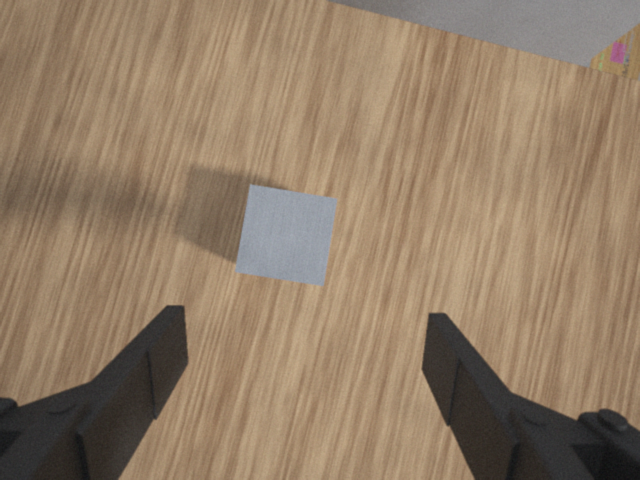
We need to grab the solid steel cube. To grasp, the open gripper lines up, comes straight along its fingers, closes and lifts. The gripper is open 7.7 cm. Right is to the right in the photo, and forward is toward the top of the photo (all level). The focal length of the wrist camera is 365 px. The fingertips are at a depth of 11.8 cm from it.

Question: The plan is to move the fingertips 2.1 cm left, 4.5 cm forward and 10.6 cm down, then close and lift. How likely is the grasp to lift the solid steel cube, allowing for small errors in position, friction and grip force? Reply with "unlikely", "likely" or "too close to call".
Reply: likely
